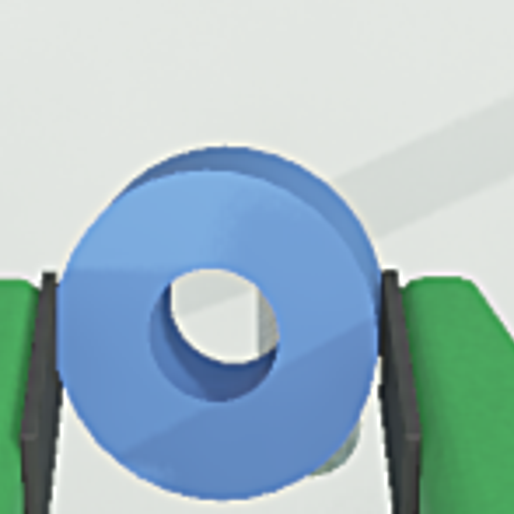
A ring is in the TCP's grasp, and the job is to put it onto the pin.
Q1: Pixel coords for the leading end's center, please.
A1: (231,299)
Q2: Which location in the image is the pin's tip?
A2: (310,432)
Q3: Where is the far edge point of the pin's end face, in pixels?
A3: (311,461)
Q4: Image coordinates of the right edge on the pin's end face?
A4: (338,432)
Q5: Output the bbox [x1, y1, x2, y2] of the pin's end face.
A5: [282, 404, 338, 460]
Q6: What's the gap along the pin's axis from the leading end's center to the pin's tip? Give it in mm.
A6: 4.3 mm
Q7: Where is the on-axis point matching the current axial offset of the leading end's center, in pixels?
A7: (312,452)
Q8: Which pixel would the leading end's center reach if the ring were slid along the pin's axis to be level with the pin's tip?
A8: (232,284)
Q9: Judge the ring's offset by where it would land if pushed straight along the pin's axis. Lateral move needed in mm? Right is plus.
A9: 5.7 mm
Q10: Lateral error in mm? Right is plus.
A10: -5.7 mm
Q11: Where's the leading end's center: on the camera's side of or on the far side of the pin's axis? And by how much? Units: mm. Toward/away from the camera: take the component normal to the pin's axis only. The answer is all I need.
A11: 11.4 mm to the camera's side
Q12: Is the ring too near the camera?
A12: Yes
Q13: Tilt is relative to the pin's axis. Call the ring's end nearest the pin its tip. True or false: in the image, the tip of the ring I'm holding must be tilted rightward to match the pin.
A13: False
